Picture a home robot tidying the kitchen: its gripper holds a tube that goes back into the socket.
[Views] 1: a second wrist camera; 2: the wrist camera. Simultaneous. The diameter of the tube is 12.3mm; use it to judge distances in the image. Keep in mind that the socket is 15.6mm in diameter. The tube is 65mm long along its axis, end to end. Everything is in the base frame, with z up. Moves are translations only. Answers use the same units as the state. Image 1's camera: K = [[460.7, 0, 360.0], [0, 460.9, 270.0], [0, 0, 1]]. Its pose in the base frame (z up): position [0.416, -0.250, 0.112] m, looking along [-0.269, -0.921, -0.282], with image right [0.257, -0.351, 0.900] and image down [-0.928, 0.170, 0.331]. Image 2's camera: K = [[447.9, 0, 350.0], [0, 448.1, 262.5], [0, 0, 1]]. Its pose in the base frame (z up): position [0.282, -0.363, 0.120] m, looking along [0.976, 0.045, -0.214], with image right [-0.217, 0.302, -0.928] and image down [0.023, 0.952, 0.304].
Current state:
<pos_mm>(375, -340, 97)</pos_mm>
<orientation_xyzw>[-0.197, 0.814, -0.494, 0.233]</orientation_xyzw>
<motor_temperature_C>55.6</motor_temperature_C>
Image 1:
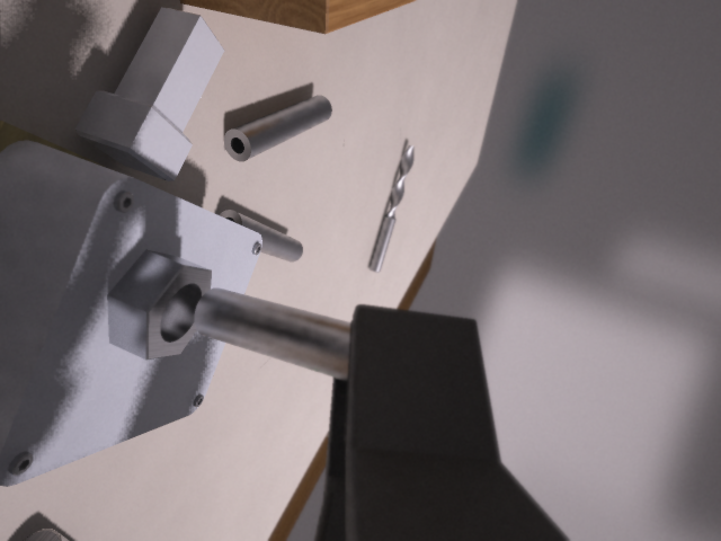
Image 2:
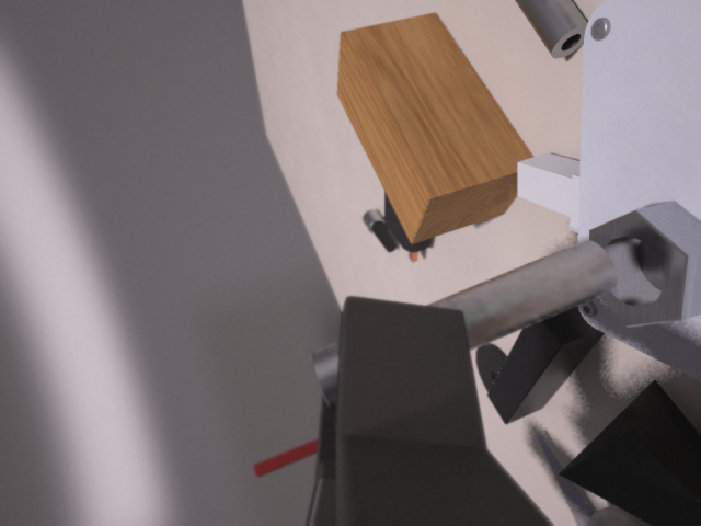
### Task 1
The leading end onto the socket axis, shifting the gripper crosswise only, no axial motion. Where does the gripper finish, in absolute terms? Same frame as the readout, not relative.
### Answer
(373, -337, 97)
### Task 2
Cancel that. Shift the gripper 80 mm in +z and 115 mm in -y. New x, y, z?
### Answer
(375, -455, 177)
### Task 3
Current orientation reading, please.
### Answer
[-0.197, 0.814, -0.494, 0.233]
